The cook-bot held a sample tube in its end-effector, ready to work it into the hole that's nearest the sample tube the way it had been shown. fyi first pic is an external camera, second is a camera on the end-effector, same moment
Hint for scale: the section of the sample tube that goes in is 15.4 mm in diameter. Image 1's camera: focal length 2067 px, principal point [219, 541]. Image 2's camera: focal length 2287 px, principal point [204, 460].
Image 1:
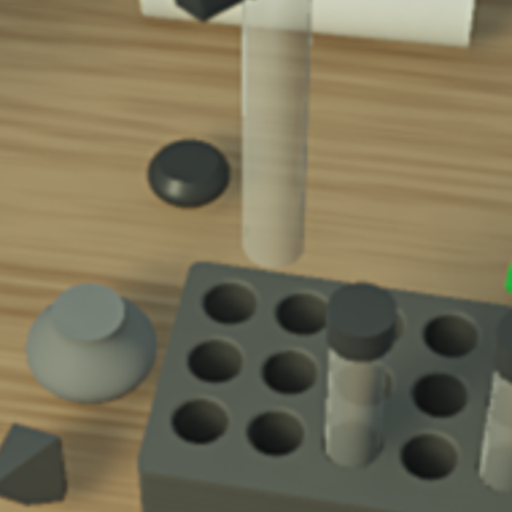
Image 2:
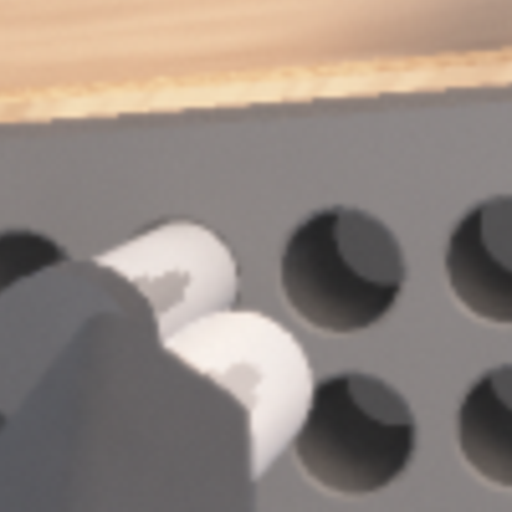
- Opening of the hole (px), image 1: [276, 431]
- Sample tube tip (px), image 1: [274, 247]
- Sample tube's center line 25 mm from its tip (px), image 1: [274, 180]
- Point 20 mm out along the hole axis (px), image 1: [276, 389]
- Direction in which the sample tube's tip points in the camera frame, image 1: [0.01, 0.54, 0.84]
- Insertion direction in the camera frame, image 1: [0.01, 0.54, 0.84]
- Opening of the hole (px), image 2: [339, 272]
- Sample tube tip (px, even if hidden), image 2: [237, 385]
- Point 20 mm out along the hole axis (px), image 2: [315, 293]
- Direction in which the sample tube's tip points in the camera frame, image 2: [0.21, -0.21, 0.96]
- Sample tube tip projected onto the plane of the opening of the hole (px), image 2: [352, 281]
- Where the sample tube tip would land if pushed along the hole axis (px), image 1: [271, 427]
